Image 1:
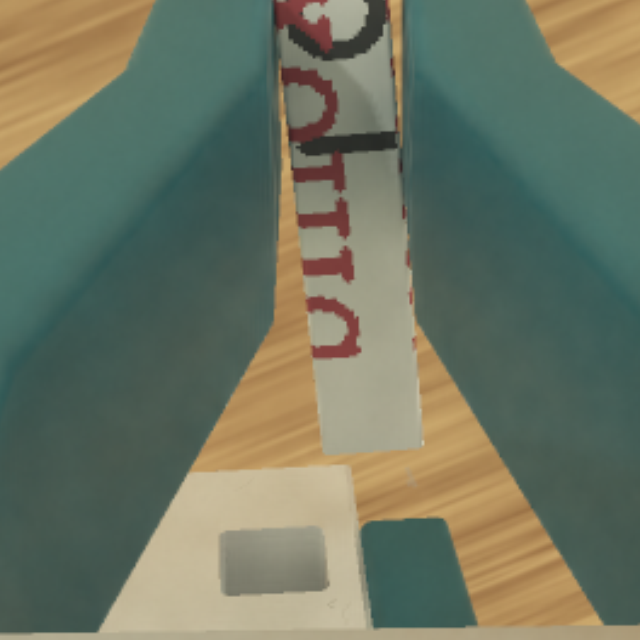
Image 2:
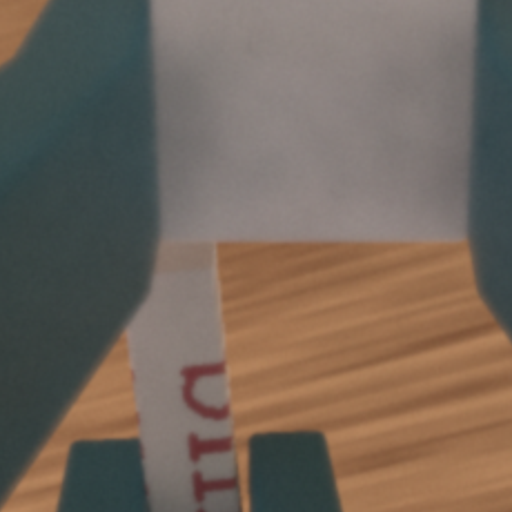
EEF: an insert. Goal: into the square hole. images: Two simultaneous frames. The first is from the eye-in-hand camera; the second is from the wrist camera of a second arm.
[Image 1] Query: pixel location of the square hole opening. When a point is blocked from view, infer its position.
(273, 560)
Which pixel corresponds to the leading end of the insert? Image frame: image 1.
(371, 420)
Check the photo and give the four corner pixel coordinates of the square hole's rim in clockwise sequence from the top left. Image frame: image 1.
(218, 531), (323, 525), (330, 590), (220, 596)
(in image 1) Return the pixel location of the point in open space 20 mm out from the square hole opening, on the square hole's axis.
(266, 376)
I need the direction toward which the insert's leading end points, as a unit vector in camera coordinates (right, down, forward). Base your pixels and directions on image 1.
[0.09, 0.88, 0.46]
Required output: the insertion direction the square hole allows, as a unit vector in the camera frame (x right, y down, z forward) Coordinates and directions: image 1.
[0.02, 0.92, 0.39]
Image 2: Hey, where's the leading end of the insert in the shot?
(167, 250)
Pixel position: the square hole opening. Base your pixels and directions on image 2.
(262, 169)
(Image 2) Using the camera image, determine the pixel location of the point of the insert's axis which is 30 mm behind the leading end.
(195, 499)
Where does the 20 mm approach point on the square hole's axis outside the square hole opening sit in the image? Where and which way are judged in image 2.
(264, 343)
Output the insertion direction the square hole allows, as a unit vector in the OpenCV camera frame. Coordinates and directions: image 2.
[0.00, -0.91, -0.42]
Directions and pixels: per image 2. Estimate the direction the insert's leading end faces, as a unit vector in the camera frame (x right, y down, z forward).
[-0.07, -0.93, -0.35]
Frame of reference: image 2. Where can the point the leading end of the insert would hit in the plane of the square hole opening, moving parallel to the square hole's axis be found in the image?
(163, 147)
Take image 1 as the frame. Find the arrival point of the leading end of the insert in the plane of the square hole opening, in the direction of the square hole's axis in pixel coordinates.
(373, 525)
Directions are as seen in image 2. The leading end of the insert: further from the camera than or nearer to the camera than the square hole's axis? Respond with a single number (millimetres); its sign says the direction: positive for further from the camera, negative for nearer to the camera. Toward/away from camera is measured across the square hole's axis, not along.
5.2
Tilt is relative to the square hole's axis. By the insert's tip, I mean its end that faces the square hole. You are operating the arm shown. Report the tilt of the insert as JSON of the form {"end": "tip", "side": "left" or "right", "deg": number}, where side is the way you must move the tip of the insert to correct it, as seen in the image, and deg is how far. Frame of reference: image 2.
{"end": "tip", "side": "right", "deg": 4}
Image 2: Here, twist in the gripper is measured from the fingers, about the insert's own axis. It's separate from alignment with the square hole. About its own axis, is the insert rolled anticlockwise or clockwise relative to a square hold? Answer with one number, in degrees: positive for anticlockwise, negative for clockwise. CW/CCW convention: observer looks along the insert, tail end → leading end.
0
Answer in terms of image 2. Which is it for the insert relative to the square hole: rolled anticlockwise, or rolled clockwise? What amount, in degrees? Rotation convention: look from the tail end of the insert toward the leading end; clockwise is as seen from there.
Clockwise, 4°
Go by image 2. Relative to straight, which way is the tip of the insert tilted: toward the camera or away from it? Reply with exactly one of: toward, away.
away
